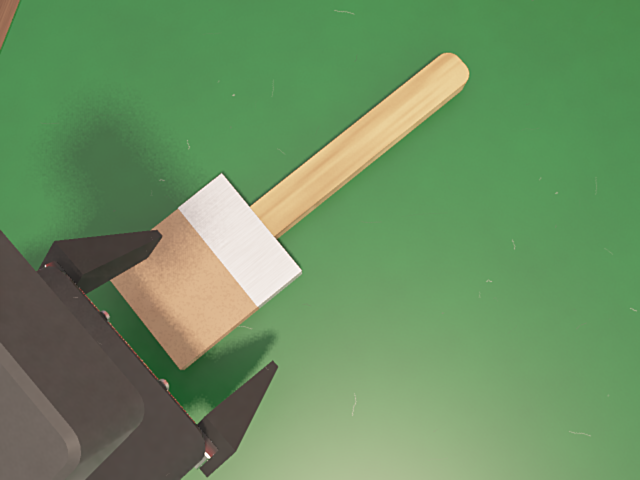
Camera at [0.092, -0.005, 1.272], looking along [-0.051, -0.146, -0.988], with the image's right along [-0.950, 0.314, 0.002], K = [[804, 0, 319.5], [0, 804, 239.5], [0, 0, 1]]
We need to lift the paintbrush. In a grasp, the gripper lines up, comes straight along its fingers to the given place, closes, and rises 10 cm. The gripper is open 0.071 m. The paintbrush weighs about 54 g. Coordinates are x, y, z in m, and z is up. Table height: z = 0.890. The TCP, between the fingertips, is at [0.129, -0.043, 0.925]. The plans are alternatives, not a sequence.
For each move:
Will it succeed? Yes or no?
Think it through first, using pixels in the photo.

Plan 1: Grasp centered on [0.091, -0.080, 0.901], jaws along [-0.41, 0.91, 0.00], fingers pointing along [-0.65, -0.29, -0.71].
Open fingertips: [221, 157] and [321, 267]
Their height above the table: 0.011 m
Way in: clear.
The fingers overlap it by 0.012 m from their tips.
Width at the pads: 0.059 m
Once gripped, the pads press on it head-on.
Weight: about 54 g
Center of mass: [263, 223]
The pads can hold that.
Answer: Yes

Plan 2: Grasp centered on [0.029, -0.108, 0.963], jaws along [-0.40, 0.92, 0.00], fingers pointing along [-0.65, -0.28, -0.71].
Open fingertips: [330, 7] and [449, 134]
Their height above the table: 0.073 m
Way in: clear.
Between the pads: nothing. They close 0.078 m short of it.
Answer: No

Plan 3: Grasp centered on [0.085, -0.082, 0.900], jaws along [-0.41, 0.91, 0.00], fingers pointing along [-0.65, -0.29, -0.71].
Open fingertips: [231, 149] and [332, 259]
Their height above the table: 0.010 m
Way in: clear.
The fingers overlap it by 0.012 m from their tips.
Width at the pads: 0.059 m
Once gripped, the pads press on it head-on.
Weight: about 54 g
Center of mass: [263, 223]
The pads can hold that.
Answer: Yes

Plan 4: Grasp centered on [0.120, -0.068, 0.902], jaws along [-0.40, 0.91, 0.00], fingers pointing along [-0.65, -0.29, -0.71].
Open fingertips: [170, 199] and [270, 311]
Their height above the table: 0.012 m
Way in: clear.
The fingers overlap it by 0.009 m from their tips.
Width at the pads: 0.059 m
Once gripped, the pads press on it head-on.
Weight: about 54 g
Center of mass: [263, 223]
The pads can hold that.
Answer: Yes

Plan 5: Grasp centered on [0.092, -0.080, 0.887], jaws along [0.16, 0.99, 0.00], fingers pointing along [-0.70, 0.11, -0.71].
Open fingertips: [259, 147] and [281, 288]
Their height above the table: -0.003 m
Way in: a finger hits the paintbrush at [222, 295].
Answer: No

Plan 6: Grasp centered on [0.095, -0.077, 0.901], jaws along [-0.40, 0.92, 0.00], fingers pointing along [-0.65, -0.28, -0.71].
Open fingertips: [215, 164] and [314, 275]
Their height above the table: 0.011 m
Way in: clear.
The fingers overlap it by 0.012 m from their tips.
Width at the pads: 0.059 m
Once gripped, the pads press on it head-on.
Weight: about 54 g
Center of mass: [263, 223]
The pads can hold that.
Answer: Yes

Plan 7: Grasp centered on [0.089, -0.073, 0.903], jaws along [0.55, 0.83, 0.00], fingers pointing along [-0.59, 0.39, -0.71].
Open fingertips: [257, 296] and [298, 151]
Their height above the table: 0.013 m
Way in: a finger hits the paintbrush at [234, 290].
Answer: No

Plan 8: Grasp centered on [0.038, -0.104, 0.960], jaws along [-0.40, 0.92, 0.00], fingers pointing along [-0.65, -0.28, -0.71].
Open fingertips: [311, 24] and [429, 150]
Their height above the table: 0.070 m
Way in: clear.
Between the pads: nothing. They close 0.073 m to the side of it.
Answer: No
